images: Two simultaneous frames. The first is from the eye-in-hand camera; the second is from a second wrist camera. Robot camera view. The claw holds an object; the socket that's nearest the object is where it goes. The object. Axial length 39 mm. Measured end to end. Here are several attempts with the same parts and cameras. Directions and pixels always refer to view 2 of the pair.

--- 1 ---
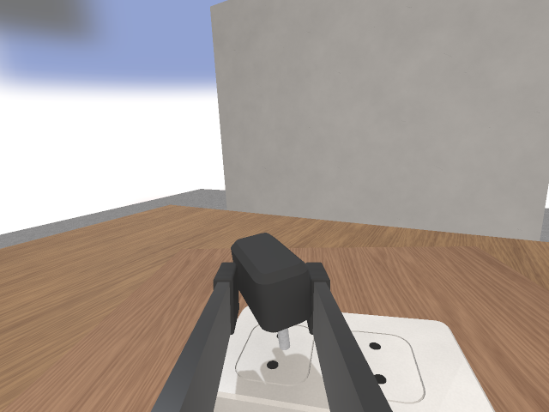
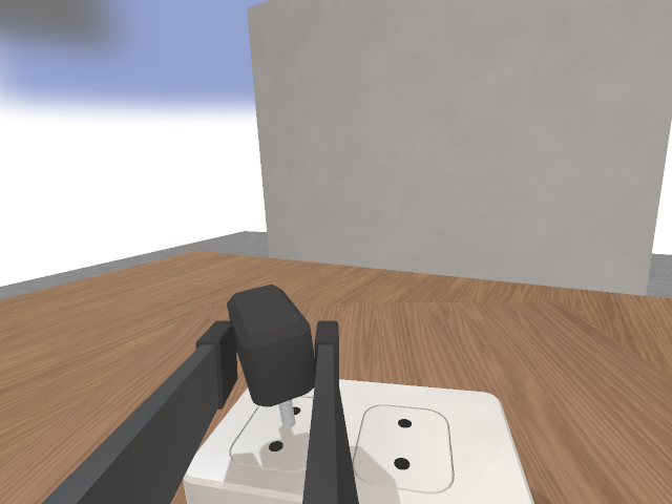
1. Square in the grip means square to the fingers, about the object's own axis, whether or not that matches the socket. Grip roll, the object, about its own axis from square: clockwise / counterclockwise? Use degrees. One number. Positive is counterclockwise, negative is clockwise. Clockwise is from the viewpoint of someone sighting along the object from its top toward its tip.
22

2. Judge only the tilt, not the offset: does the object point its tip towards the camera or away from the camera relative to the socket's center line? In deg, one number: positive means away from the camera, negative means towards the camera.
4

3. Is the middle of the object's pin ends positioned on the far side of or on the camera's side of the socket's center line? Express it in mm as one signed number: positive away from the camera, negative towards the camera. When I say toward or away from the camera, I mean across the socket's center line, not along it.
-1.8

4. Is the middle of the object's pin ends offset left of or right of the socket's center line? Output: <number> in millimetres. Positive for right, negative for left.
-0.7
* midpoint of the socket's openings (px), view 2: (285, 427)
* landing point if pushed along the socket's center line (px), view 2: (284, 431)
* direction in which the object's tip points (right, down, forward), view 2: [0.11, 0.95, 0.30]
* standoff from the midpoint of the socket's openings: 9.8 mm

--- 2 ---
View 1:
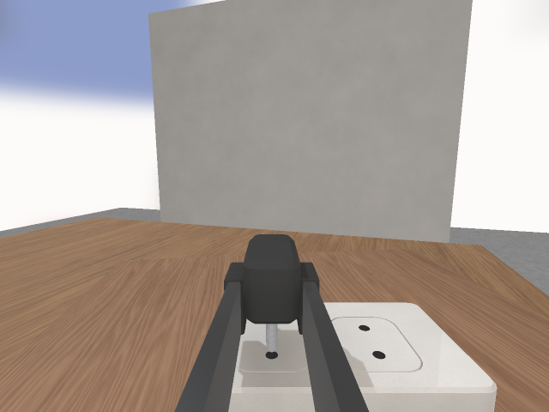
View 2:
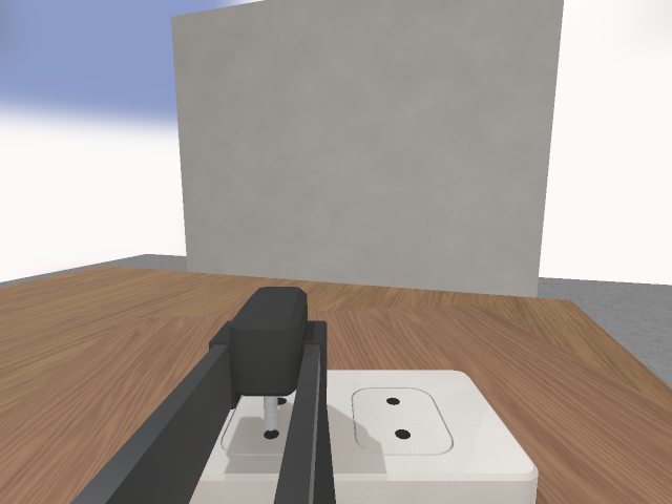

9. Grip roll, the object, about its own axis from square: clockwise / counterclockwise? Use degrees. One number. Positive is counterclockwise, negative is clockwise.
0

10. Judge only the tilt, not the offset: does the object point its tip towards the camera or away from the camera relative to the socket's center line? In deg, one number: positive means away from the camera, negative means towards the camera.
0

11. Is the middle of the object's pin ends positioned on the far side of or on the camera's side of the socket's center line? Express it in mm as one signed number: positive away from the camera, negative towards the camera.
0.0

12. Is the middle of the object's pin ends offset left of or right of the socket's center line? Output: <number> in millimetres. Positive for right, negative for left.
0.0
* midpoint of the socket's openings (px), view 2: (276, 416)
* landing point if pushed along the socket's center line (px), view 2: (276, 416)
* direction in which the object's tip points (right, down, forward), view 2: [0.00, 0.99, 0.16]
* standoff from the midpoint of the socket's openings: 2.4 mm

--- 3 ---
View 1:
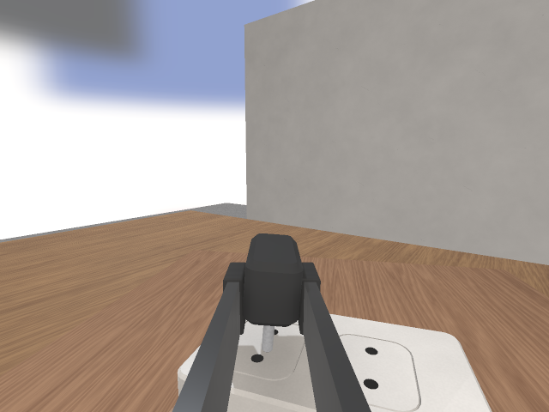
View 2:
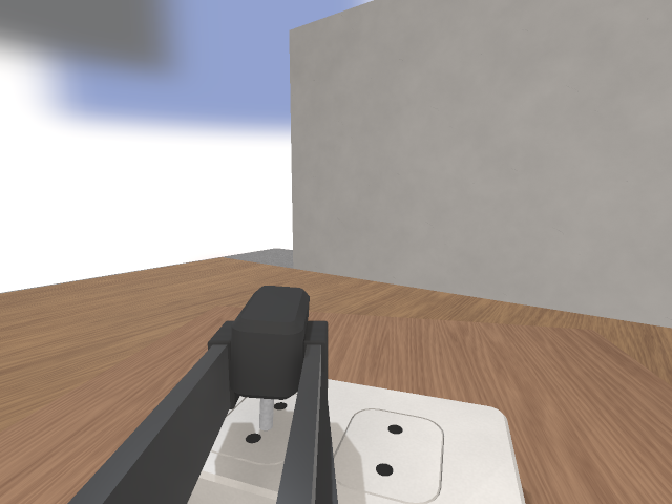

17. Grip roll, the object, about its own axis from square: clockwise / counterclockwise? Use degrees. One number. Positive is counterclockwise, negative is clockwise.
0

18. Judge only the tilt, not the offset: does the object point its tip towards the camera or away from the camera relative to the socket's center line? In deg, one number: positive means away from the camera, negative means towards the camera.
3

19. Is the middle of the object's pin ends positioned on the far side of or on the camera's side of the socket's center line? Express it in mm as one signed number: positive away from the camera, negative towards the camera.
1.9

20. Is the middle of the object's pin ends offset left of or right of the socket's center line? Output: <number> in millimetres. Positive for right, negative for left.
1.1
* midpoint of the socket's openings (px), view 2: (267, 421)
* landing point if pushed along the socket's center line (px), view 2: (271, 417)
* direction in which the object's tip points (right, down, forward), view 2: [-0.08, 0.98, 0.19]
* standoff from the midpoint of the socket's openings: 3.0 mm

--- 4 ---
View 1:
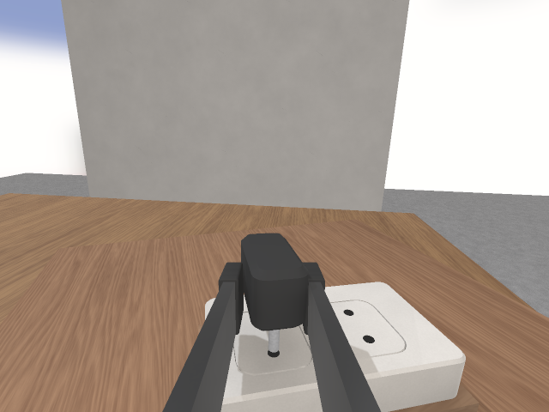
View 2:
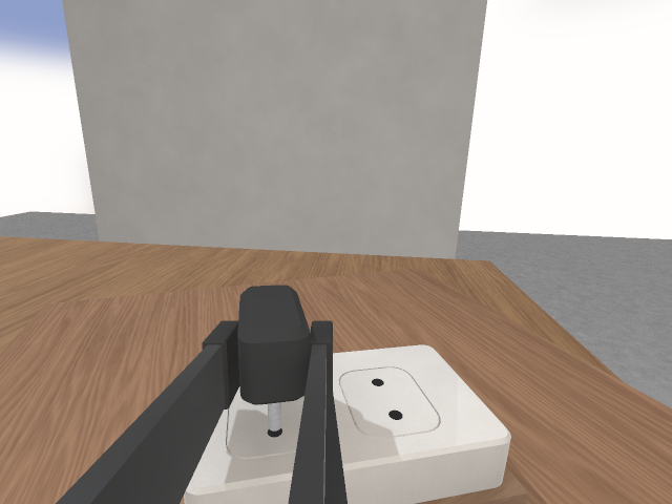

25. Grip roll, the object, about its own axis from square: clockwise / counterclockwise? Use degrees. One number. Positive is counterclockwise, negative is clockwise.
12

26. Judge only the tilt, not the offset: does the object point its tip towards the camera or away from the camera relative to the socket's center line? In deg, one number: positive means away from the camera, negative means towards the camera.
-1

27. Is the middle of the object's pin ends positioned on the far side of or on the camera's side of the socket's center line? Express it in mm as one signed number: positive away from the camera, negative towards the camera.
0.2

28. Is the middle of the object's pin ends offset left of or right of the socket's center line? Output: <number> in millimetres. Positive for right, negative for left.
0.0
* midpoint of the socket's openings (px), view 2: (273, 411)
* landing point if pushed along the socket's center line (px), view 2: (273, 411)
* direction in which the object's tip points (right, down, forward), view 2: [-0.03, 0.96, 0.27]
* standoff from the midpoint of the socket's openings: 1.4 mm

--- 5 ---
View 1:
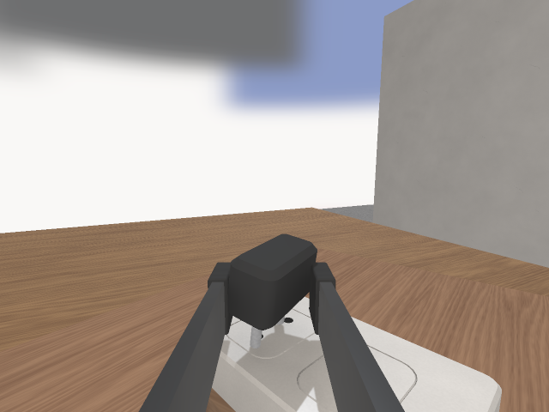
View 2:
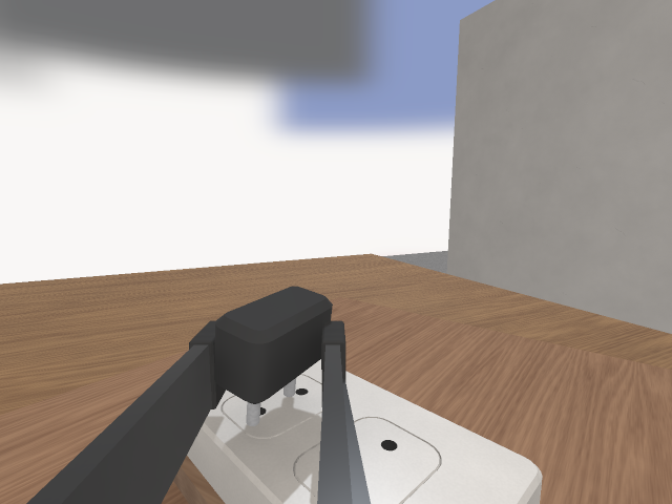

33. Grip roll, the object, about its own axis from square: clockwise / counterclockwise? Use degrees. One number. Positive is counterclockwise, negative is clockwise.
-32

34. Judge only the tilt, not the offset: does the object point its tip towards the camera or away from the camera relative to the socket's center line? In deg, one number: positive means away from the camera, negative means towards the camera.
8

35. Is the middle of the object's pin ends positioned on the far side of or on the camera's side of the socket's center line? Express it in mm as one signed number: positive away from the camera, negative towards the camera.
-5.0

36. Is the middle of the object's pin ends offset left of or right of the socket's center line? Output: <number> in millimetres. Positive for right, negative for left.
-3.4
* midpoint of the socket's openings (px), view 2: (281, 401)
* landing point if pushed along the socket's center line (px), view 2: (272, 409)
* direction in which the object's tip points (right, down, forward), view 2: [-0.11, 0.95, 0.28]
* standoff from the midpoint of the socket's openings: 0.9 mm
